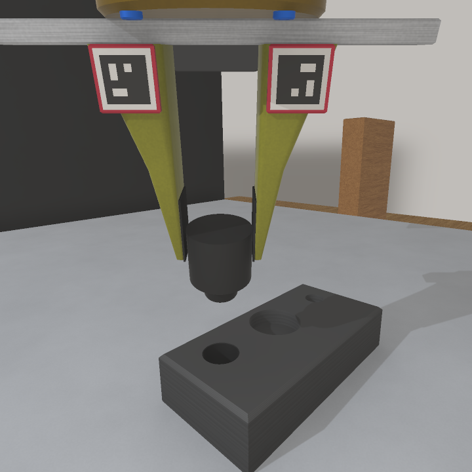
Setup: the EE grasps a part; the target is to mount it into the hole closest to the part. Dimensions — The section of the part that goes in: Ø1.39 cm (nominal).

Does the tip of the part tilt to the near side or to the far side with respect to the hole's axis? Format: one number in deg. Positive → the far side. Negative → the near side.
15

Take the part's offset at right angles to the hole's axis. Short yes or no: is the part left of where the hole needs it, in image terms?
No

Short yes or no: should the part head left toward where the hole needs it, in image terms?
Yes

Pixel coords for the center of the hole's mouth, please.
[220, 352]

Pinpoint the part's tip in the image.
[221, 292]

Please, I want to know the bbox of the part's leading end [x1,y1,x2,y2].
[205, 282, 236, 302]

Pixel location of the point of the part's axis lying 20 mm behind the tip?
[219, 251]

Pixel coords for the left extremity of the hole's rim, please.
[202, 353]

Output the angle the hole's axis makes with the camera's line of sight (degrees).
57

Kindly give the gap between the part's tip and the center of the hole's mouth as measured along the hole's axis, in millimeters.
29

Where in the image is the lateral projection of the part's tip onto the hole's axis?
[218, 292]

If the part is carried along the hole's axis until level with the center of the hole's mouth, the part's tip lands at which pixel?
[222, 352]

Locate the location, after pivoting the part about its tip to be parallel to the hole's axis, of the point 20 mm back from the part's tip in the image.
[219, 246]
